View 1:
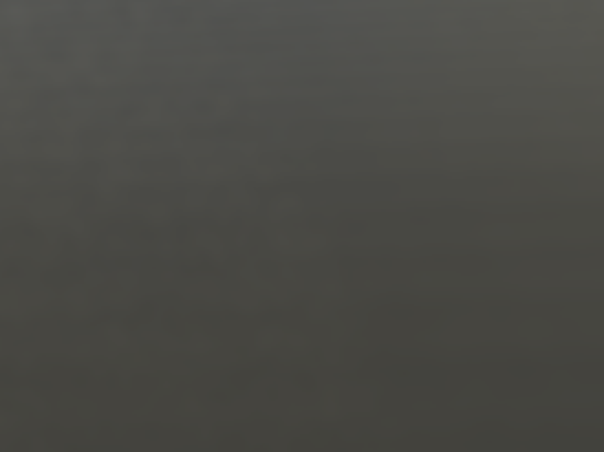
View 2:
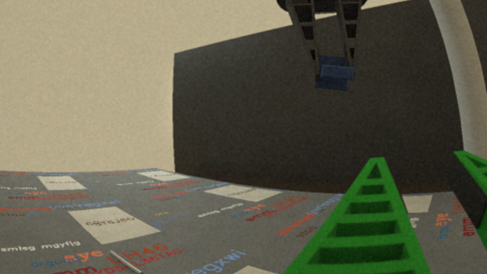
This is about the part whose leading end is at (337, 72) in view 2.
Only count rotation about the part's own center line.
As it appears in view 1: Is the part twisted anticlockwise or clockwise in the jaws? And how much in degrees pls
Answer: anticlockwise, 9°
